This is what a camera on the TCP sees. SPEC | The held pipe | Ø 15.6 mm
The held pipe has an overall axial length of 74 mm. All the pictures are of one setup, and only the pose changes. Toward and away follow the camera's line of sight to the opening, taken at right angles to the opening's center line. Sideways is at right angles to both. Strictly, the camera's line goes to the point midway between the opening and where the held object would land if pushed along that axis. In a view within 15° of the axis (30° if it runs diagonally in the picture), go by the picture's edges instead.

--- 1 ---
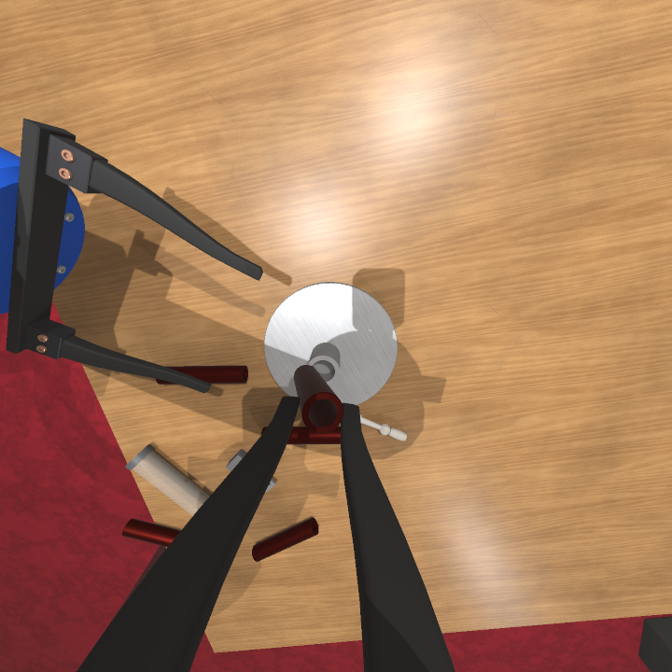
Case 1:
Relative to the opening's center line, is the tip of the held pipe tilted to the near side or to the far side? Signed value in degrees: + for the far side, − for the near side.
16
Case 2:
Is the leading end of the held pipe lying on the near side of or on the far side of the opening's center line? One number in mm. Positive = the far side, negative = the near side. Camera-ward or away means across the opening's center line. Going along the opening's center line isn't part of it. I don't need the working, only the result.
-3.6
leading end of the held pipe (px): [306, 376]
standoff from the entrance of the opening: 23.1 mm

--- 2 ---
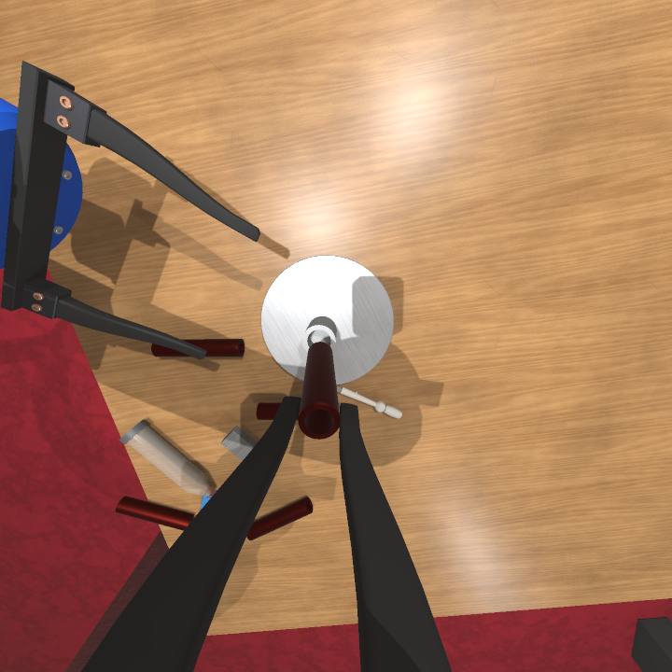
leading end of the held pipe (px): [320, 353]
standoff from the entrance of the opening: 26.2 mm

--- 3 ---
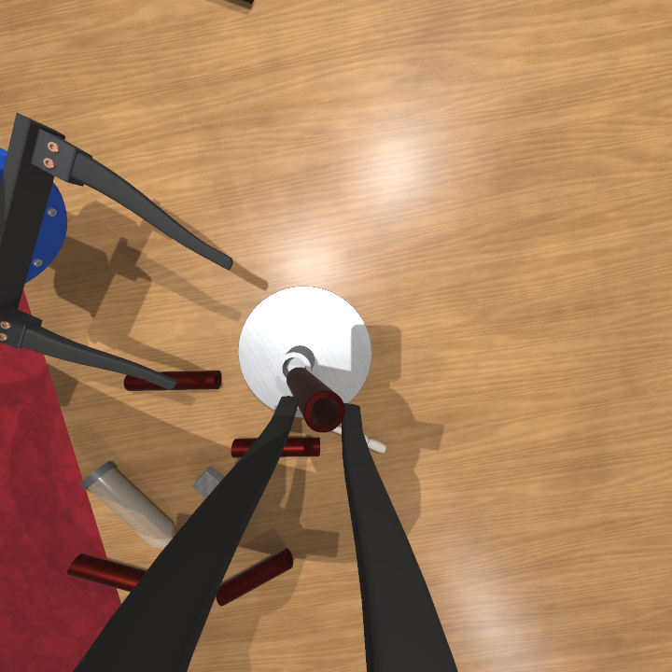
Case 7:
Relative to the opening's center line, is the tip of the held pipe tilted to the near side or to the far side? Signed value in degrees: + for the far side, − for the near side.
13
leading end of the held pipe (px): [298, 379]
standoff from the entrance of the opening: 22.3 mm

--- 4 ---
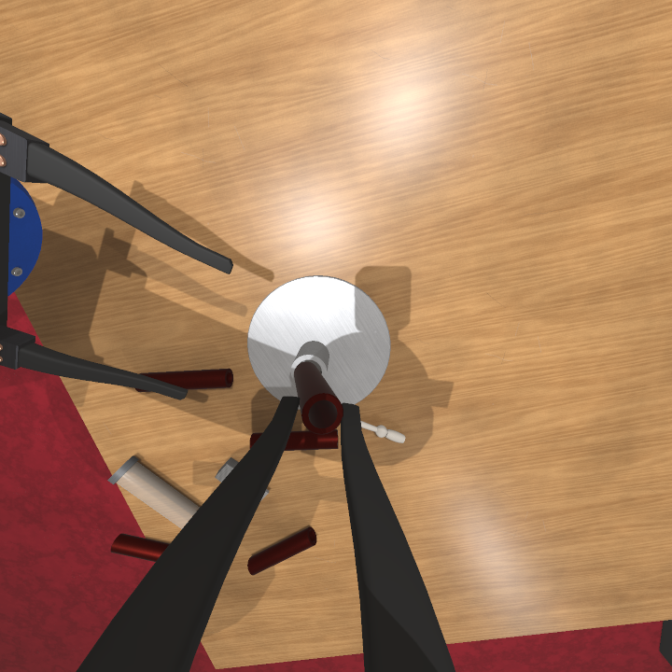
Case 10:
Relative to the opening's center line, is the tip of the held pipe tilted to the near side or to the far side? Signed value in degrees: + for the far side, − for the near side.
15
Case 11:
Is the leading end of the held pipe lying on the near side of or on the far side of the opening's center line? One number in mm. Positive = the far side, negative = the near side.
-1.8
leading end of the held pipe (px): [306, 373]
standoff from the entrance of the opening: 8.1 mm

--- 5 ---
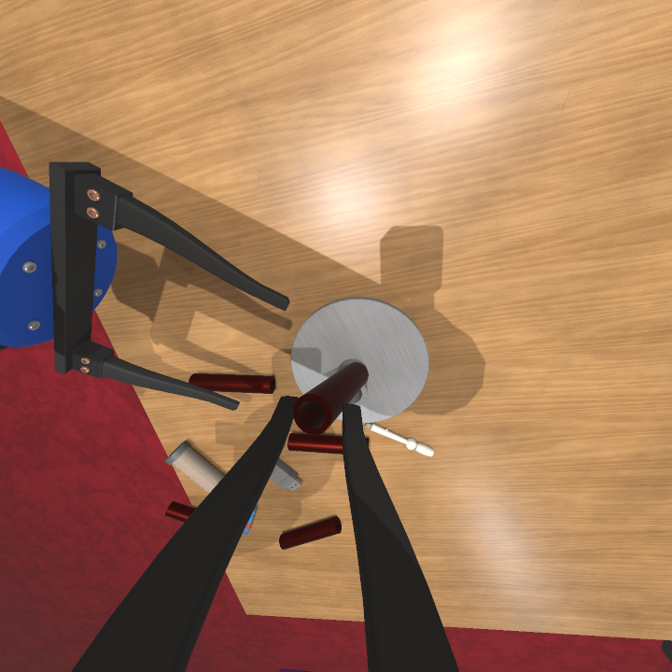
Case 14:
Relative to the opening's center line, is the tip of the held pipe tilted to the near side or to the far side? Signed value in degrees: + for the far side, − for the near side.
15
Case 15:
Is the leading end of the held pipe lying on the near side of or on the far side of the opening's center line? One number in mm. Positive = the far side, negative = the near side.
-23.0
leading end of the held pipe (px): [356, 374]
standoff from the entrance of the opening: 12.9 mm

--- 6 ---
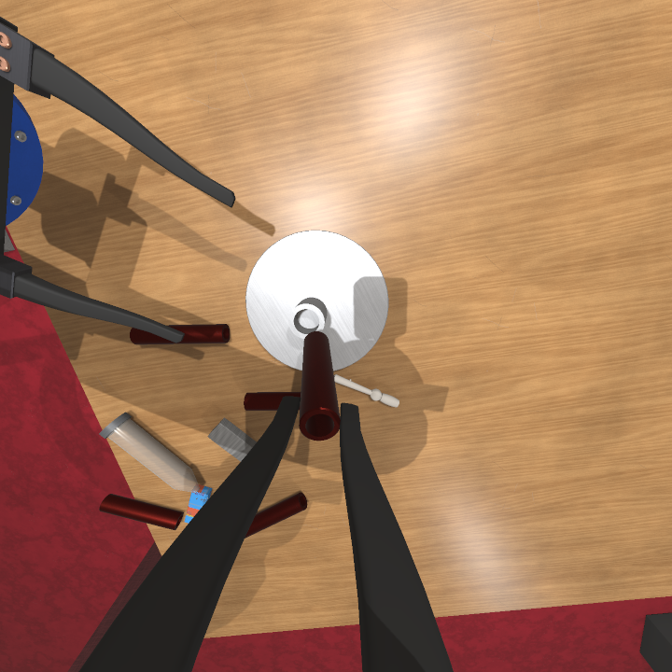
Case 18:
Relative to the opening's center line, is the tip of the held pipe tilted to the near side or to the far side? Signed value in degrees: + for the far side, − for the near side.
-4
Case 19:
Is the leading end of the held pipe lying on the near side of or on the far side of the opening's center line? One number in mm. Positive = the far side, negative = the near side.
5.7
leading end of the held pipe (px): [316, 342]
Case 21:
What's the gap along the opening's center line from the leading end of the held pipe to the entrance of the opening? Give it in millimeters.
Can't tell exactly when looking along the axis: roughly 5 to 24 mm. A look from the side would help.

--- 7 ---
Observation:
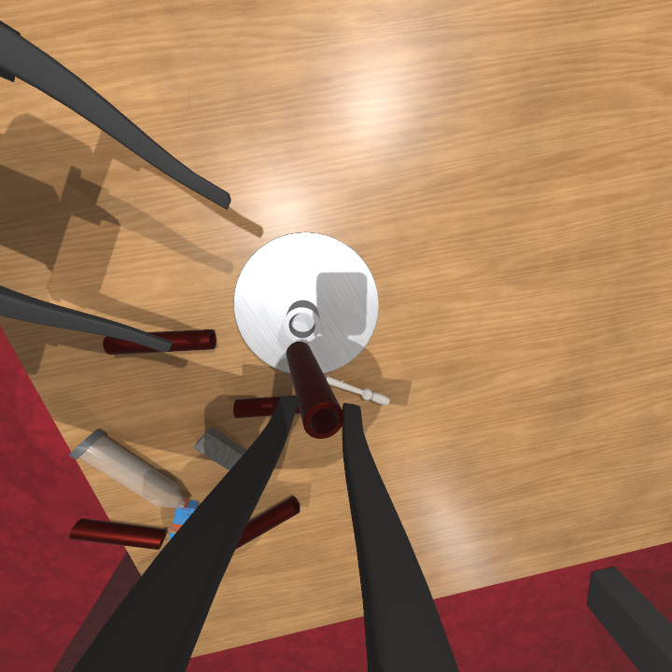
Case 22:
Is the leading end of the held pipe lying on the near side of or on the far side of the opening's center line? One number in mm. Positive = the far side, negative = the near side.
14.3
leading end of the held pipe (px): [298, 353]
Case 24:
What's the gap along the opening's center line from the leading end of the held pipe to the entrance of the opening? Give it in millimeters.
Can't tell exactly when looking along the axis: roughly 4 to 23 mm. A look from the side would help.
